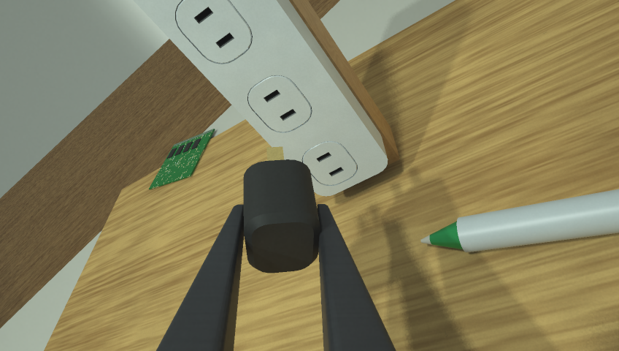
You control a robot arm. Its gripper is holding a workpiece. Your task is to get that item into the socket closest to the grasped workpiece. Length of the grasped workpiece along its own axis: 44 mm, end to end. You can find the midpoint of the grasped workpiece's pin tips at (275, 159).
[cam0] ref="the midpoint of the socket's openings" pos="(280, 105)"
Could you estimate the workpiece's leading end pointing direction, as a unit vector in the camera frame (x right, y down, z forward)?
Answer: [-0.12, -0.69, 0.71]
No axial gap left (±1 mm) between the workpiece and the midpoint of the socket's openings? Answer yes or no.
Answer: No
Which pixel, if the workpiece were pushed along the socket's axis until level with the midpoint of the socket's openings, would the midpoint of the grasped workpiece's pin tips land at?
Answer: (277, 106)
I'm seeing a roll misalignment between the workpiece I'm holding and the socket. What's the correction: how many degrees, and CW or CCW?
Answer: 35° CCW
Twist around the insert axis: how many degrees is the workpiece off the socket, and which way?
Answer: 35°, clockwise
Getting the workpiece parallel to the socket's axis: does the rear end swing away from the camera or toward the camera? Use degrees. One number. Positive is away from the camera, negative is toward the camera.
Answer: -1
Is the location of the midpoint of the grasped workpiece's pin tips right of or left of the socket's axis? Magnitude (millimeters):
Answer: Left, 1.2 mm
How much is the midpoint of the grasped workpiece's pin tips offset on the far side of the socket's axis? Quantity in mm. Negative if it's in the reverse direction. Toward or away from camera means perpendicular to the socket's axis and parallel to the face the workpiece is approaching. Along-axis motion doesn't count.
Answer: 0.7
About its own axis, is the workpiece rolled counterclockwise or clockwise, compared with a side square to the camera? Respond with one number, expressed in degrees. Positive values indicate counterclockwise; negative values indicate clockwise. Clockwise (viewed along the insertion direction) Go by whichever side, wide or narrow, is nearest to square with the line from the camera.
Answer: -2
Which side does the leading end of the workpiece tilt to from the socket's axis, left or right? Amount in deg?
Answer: Left, 5°
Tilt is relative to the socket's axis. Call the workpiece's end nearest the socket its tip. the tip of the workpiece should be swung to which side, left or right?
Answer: right
